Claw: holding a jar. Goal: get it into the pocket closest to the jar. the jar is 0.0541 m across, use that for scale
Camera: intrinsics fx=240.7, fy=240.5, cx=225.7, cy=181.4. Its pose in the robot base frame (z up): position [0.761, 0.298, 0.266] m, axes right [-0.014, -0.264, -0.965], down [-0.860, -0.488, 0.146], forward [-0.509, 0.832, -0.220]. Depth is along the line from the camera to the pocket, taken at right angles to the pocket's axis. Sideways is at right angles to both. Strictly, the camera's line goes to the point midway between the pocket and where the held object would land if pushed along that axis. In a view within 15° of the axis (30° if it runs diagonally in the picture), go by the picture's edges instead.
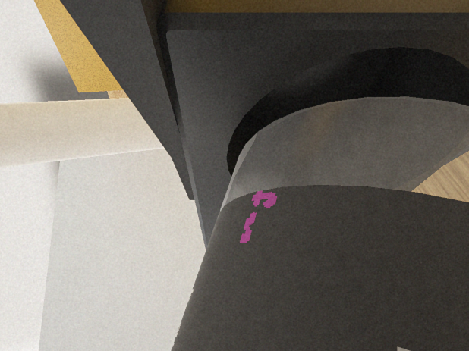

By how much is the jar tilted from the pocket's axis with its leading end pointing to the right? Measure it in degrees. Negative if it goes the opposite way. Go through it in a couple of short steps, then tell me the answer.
Leading end at (354, 188)
30 mm back along its center line: (344, 338)
If it were straight, that would be at (410, 349)
The difference has a component of 61.1 px to the left
At about 6.88 px/mm, that's 61.1 / 6.88 = 8.9 mm
Its rear end leans asin(8.9 / 30) = 17° that way, so its leading end points to the right
Answer: +17

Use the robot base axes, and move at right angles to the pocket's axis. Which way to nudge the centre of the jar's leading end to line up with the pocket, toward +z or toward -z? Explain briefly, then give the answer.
Move to the right ≈ -1.8 mm, along [0.45, -0.44, -0.77]
Move away from the viewer ≈ 3.8 mm, along [-0.78, 0.22, -0.59]
z: -1.8 × -0.77 + 3.8 × -0.59 = -0.9 mm
Answer: -z

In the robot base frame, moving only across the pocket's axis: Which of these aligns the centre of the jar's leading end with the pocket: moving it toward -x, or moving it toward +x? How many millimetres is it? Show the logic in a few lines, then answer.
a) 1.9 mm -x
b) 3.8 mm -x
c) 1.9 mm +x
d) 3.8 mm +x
Move to the right ≈ -1.8 mm, along [0.45, -0.44, -0.77]
Move away from the viewer ≈ 3.8 mm, along [-0.78, 0.22, -0.59]
x: -1.8 × 0.45 + 3.8 × -0.78 = -3.8 mm
Answer: b

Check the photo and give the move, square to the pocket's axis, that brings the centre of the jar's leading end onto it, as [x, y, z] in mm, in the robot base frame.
[-3.8, 1.7, -0.9]

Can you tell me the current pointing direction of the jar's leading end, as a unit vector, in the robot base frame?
[0.48, 0.71, -0.51]

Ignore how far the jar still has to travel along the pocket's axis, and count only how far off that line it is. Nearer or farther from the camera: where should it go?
farther

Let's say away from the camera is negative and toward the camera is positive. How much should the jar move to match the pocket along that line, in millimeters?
-3.8 mm
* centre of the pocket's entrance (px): (335, 158)
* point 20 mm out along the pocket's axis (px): (357, 227)
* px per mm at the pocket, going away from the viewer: 2.1
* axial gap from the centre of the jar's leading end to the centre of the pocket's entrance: 12.3 mm
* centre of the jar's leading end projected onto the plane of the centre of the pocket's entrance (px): (339, 147)
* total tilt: 18°
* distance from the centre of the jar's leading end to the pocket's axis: 4.2 mm
